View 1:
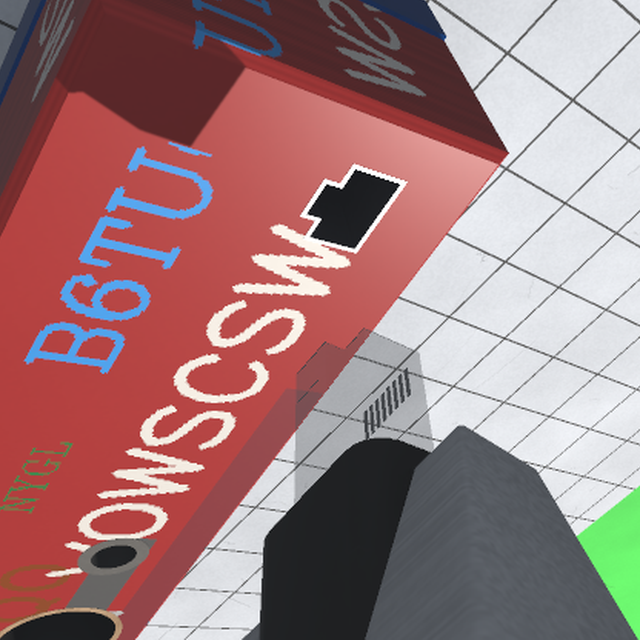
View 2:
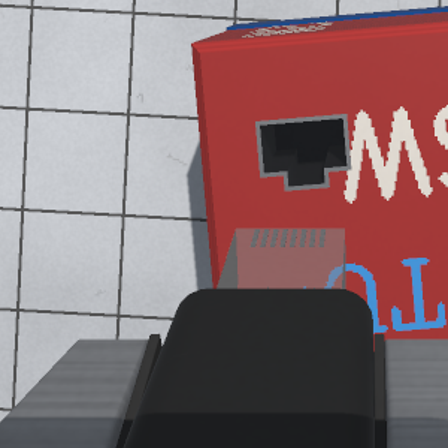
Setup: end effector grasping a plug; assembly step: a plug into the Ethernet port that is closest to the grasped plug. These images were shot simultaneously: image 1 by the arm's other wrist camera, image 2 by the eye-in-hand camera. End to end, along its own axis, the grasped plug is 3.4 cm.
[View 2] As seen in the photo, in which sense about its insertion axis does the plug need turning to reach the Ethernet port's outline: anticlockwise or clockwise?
anticlockwise
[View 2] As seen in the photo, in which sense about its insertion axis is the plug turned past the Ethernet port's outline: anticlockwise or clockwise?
clockwise
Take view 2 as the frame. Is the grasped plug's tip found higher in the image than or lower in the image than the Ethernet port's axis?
Lower
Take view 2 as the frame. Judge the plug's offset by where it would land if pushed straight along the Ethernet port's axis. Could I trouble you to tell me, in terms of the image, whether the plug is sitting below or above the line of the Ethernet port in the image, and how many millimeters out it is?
Below, 6.1 mm
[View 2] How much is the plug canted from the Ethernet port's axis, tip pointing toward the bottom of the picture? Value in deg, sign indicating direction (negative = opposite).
-11
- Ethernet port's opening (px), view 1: (354, 210)
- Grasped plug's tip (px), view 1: (357, 375)
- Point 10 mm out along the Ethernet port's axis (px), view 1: (372, 264)
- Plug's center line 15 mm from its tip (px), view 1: (366, 506)
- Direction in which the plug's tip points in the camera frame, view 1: [-0.17, -0.54, 0.82]
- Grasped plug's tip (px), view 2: (291, 255)
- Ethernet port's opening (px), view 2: (303, 145)
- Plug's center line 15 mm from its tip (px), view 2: (275, 345)
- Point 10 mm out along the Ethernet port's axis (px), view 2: (297, 161)
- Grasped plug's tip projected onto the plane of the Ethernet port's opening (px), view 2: (310, 188)
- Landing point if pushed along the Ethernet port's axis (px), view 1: (310, 200)
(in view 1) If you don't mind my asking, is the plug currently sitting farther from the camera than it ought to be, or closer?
closer
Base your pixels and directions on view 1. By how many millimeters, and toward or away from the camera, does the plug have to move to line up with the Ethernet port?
3.8 mm away from the camera.
